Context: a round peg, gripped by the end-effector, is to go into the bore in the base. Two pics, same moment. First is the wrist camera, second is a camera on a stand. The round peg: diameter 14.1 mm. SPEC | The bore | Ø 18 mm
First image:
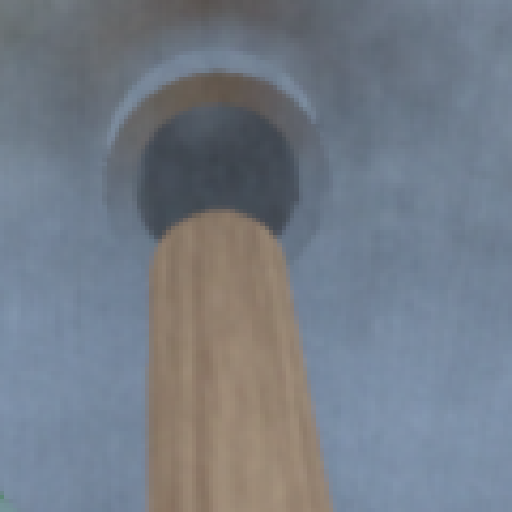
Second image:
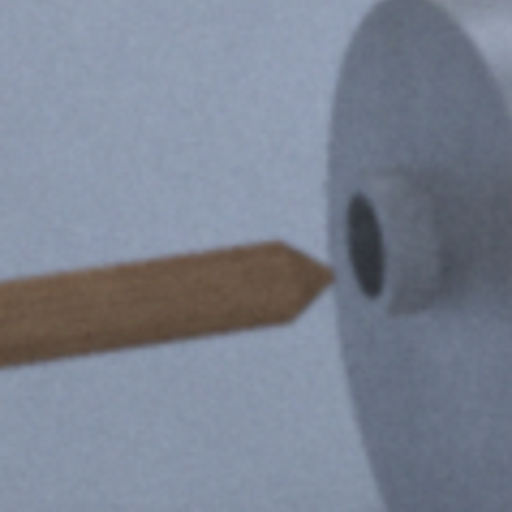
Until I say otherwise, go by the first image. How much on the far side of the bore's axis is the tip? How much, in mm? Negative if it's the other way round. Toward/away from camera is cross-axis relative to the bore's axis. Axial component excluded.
4.1

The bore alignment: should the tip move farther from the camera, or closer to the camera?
Closer
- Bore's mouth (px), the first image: x=216, y=187
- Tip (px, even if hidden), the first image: x=215, y=245
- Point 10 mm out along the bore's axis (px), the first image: x=220, y=221
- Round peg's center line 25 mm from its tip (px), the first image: x=224, y=350
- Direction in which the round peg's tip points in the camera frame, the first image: [-0.01, -0.59, 0.80]
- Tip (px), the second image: x=331, y=274
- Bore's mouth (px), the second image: x=365, y=246
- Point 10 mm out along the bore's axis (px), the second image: x=308, y=254
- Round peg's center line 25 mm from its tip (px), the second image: x=188, y=296
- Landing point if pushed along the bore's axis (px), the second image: x=365, y=269
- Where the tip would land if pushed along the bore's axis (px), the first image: x=213, y=224
